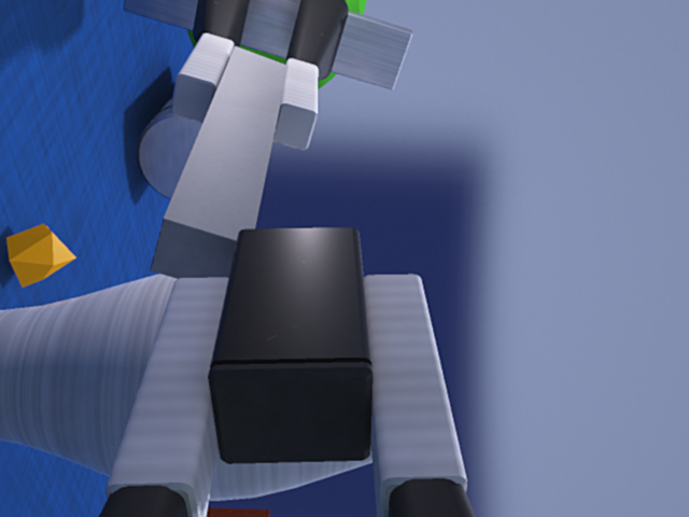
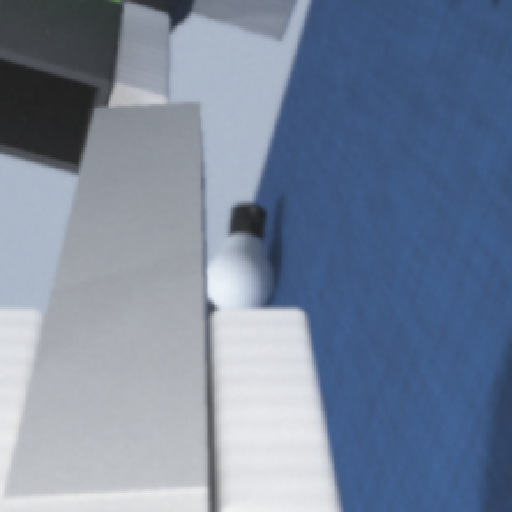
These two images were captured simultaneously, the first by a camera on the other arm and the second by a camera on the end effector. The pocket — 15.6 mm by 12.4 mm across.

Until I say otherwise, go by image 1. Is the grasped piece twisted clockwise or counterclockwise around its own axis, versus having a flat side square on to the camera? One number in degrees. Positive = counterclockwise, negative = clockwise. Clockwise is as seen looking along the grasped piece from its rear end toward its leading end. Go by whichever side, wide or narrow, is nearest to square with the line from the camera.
0

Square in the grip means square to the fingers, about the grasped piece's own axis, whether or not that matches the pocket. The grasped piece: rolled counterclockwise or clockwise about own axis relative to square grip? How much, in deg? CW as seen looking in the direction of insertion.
4° counterclockwise

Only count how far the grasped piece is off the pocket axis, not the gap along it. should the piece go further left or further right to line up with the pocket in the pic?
further right

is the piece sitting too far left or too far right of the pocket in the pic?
too far left

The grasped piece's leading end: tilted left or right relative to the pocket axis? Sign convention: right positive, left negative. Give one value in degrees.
-1

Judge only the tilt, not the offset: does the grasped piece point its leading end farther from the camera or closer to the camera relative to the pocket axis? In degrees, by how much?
4° farther

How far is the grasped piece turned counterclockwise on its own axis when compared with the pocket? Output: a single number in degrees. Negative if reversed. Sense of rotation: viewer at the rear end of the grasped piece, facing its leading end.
21
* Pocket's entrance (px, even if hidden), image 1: x=300, y=269
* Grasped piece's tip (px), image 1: x=199, y=258
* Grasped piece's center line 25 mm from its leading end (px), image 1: x=223, y=182
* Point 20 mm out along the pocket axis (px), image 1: x=303, y=210
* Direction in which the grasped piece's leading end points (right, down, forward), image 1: [0.00, 0.59, -0.81]
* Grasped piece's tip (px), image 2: x=150, y=142
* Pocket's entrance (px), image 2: x=34, y=111
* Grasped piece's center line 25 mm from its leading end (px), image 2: x=143, y=219
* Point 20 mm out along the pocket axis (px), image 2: x=15, y=178
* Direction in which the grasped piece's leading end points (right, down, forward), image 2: [-0.03, -0.48, 0.88]
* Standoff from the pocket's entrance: 1.7 mm
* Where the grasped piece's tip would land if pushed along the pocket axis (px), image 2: x=150, y=137
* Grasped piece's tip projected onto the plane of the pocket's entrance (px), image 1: x=198, y=264

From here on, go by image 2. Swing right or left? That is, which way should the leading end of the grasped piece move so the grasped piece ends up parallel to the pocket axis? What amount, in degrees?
1° left
